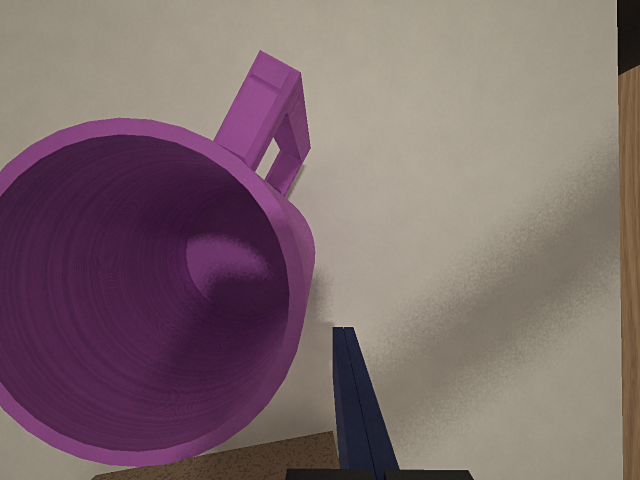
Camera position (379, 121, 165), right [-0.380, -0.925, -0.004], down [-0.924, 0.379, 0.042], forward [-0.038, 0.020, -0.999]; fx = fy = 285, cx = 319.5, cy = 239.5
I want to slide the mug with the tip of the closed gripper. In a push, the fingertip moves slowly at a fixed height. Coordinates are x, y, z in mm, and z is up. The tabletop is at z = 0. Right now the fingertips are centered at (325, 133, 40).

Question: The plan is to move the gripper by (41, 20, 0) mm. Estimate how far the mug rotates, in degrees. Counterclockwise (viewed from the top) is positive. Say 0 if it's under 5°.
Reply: 0
